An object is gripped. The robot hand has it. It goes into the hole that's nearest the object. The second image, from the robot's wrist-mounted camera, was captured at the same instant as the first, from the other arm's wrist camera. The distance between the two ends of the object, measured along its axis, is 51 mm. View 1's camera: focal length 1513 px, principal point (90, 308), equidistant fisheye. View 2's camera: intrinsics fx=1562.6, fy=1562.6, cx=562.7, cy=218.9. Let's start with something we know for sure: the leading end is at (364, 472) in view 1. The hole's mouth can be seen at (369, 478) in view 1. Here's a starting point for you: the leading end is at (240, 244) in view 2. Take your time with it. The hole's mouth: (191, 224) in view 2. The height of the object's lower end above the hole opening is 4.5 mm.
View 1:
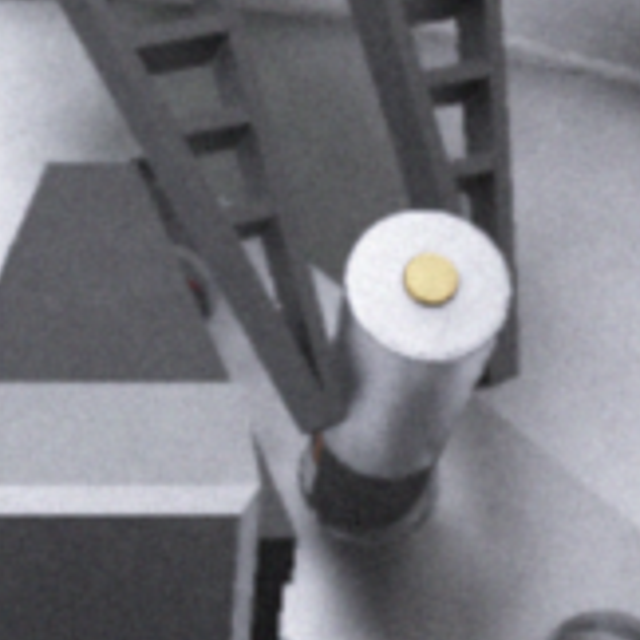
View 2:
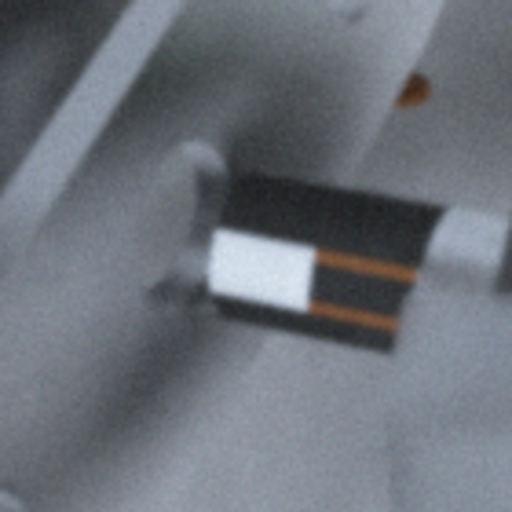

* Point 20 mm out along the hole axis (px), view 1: (390, 393)
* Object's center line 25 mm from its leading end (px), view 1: (392, 392)
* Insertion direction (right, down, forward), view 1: [0.05, 0.55, 0.84]
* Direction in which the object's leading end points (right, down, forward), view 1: [0.06, 0.42, 0.91]
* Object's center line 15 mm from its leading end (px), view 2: (393, 275)
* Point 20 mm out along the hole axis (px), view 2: (382, 272)
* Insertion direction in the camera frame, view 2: [-0.92, -0.21, 0.33]
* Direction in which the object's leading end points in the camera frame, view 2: [-0.96, -0.19, 0.19]
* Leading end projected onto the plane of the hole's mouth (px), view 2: (199, 234)
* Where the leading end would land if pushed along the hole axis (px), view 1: (360, 489)
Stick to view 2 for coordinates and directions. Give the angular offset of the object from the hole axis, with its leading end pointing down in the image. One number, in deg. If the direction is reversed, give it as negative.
2
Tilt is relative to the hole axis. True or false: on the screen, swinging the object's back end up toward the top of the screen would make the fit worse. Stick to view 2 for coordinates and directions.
True
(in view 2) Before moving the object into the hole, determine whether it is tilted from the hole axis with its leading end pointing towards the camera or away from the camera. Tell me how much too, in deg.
8° towards
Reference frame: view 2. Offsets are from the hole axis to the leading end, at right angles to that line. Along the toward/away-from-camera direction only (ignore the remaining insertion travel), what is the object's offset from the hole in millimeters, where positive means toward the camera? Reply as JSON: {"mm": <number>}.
{"mm": -1.7}
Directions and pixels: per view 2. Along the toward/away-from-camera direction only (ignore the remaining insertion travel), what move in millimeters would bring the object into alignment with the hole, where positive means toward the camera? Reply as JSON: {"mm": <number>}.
{"mm": 1.7}
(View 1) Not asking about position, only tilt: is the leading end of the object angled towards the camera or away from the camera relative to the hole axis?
Away
